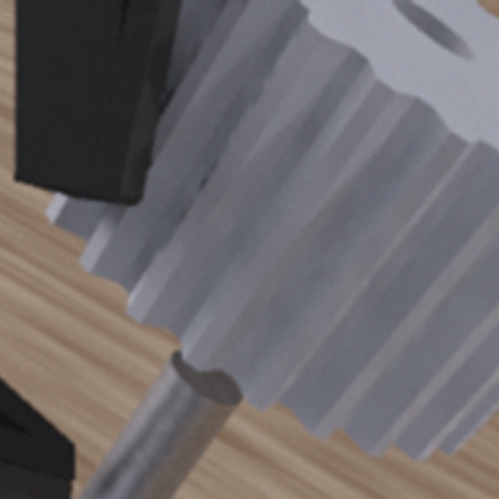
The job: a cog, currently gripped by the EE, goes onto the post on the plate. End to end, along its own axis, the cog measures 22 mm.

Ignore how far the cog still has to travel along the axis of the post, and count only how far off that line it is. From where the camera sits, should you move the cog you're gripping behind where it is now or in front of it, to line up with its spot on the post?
In front
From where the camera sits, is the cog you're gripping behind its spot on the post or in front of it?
Behind
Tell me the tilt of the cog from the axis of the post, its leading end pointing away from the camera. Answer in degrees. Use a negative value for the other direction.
3
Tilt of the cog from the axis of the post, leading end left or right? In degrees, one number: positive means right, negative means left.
-1
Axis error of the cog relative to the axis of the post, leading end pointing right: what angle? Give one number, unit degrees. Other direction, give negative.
-1
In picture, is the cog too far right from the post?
No
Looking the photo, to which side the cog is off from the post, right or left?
Left
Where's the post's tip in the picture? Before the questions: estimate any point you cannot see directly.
(206, 377)
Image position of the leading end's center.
(265, 269)
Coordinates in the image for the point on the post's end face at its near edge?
(197, 391)
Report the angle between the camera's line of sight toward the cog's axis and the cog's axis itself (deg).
69°
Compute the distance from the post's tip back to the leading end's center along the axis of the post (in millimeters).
10.5 mm
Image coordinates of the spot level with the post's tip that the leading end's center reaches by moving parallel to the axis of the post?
(199, 366)
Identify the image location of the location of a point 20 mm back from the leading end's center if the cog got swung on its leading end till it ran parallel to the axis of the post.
(415, 47)
